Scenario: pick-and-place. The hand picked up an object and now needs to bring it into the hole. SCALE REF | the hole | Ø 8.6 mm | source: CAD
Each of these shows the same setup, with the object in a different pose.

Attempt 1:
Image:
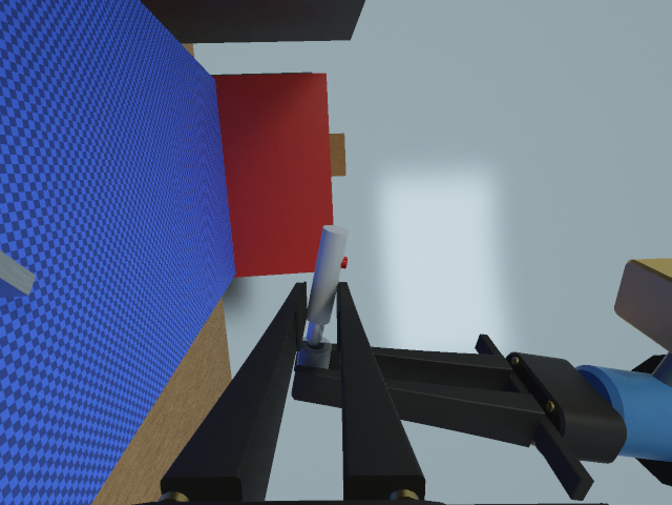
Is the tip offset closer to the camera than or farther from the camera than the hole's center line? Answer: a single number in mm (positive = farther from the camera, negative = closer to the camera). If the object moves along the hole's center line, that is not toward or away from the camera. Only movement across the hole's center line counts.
0
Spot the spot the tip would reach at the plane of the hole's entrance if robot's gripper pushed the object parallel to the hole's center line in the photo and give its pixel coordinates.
[312, 343]

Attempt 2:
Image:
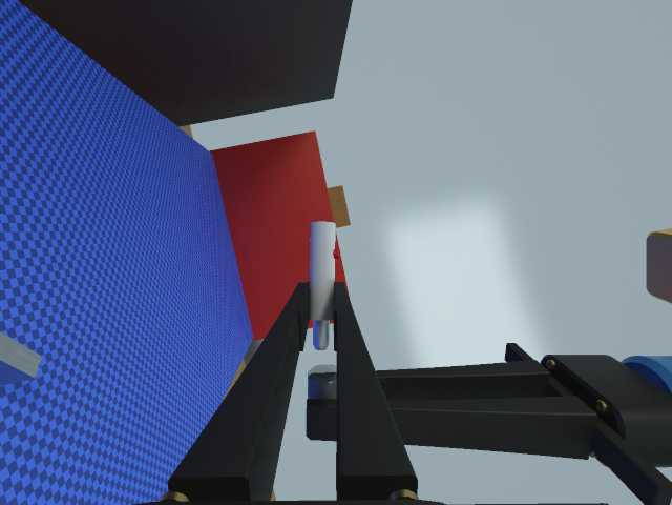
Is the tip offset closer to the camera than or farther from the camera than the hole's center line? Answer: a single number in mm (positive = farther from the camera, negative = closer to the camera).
8
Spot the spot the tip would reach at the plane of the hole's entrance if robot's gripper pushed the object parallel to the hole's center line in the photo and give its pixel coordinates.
[321, 363]

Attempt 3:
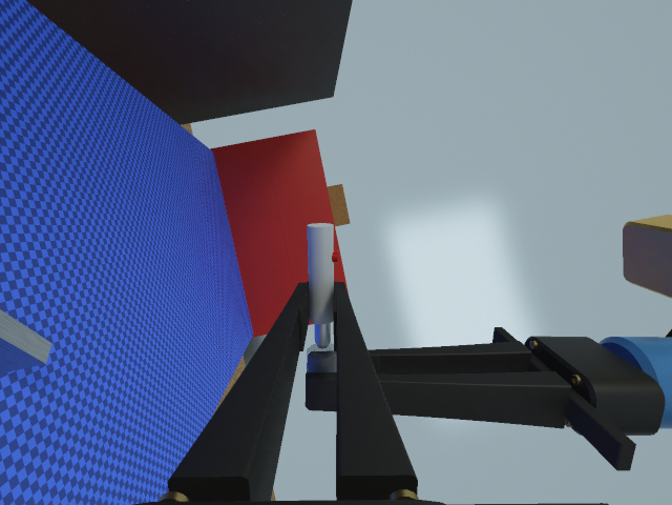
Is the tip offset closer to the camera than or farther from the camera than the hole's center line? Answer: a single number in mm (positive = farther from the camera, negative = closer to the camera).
0
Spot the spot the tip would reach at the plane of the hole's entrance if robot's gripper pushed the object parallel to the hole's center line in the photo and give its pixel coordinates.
[322, 349]

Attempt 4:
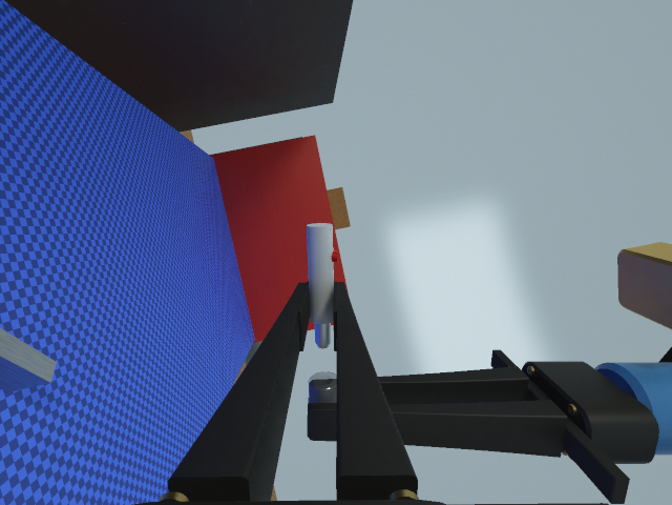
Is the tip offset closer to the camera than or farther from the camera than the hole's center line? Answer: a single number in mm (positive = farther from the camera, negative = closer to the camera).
0
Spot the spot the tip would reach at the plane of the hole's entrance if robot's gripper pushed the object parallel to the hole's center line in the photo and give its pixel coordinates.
[324, 380]

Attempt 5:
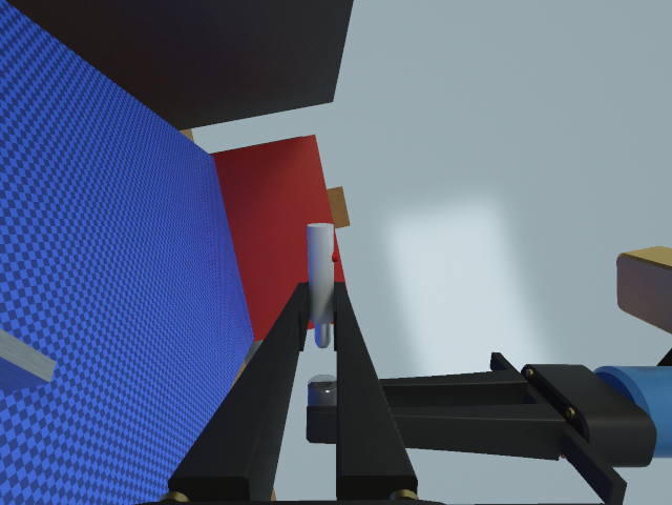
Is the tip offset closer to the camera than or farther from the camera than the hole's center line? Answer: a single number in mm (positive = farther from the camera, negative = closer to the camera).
0
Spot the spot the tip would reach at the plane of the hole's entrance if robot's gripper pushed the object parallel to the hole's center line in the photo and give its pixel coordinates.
[323, 382]

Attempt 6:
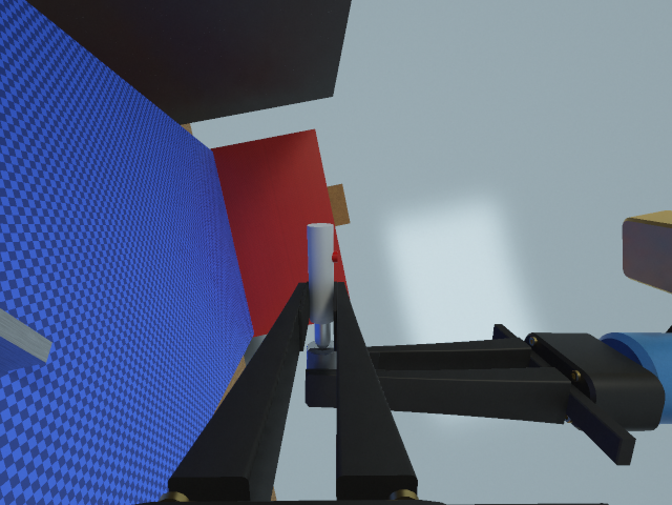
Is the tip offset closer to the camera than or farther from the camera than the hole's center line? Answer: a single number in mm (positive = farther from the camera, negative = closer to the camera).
0
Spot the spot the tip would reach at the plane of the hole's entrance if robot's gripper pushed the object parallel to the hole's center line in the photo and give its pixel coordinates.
[322, 346]

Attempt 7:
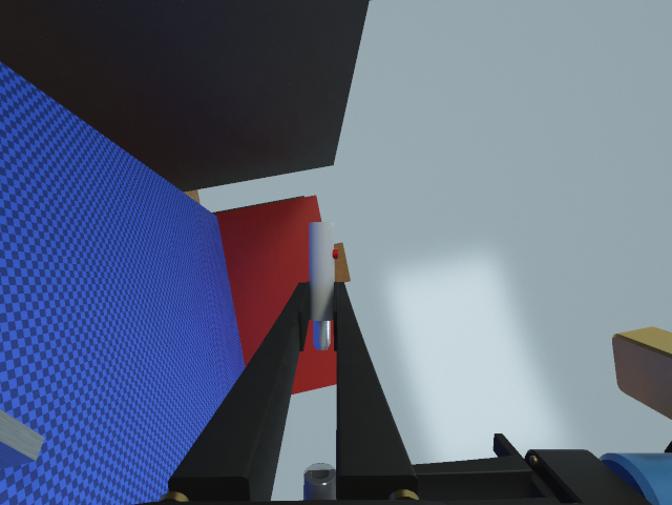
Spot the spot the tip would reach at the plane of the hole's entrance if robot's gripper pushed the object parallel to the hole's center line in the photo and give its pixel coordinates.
[323, 472]

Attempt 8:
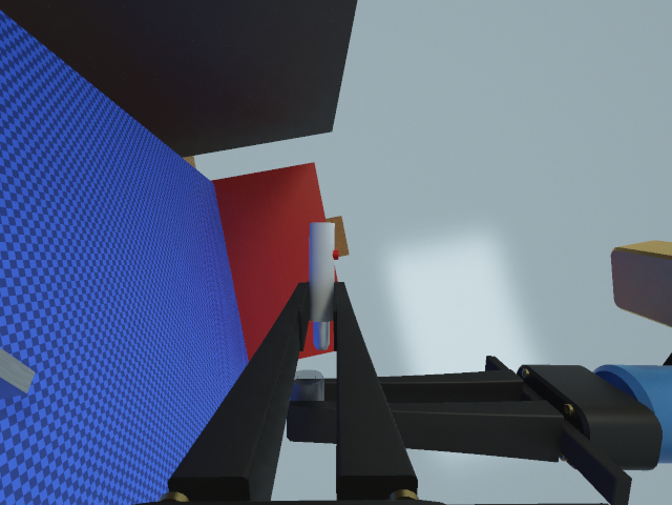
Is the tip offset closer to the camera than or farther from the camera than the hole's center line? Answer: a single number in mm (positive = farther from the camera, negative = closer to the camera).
2
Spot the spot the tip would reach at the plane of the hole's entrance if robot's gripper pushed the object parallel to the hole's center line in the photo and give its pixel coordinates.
[321, 373]
